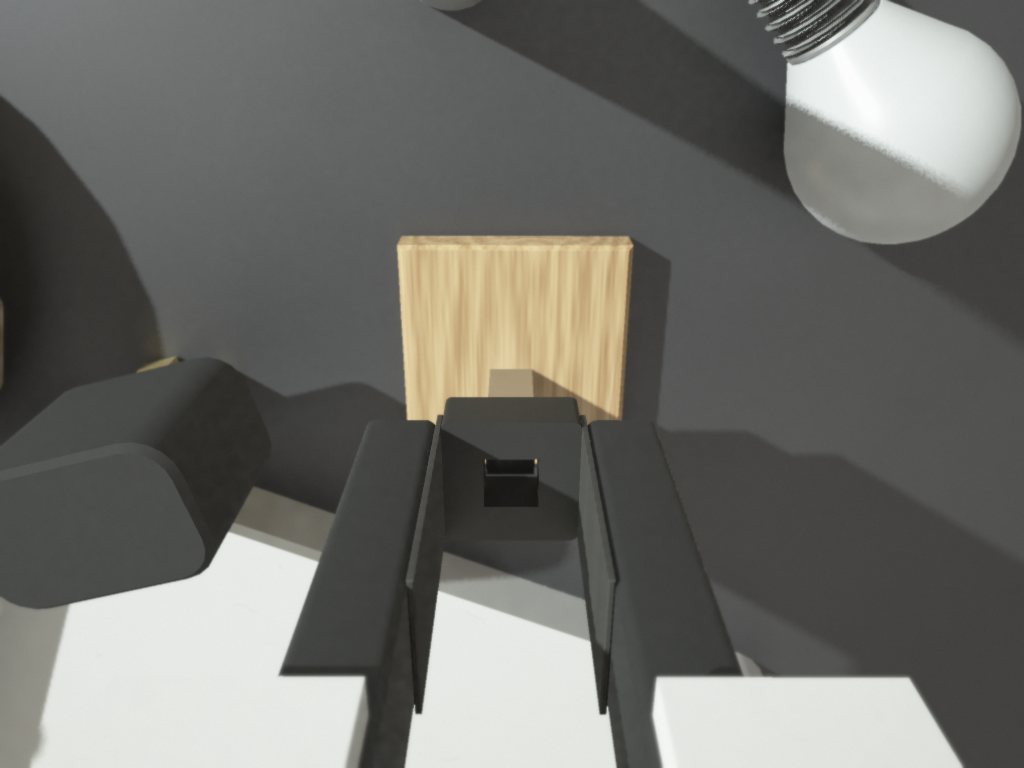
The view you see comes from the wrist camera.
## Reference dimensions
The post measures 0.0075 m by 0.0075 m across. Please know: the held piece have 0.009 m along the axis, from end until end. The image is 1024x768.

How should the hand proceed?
It's lined up and straight, so slide it straight on.
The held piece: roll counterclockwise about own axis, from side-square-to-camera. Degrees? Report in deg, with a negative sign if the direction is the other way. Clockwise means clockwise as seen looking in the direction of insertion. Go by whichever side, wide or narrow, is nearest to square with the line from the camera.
0.0
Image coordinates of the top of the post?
(510, 453)
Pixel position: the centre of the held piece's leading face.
(511, 453)
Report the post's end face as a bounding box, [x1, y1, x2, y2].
[485, 431, 535, 474]
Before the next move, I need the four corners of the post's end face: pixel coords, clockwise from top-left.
(485, 431), (535, 431), (534, 474), (486, 474)
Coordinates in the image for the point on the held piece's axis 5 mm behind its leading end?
(511, 470)
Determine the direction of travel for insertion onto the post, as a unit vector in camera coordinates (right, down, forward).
[0.00, -0.42, 0.91]
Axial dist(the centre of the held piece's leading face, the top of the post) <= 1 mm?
yes
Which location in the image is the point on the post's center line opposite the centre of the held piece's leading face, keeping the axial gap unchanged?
(510, 453)
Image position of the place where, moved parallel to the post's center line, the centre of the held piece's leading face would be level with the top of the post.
(511, 453)
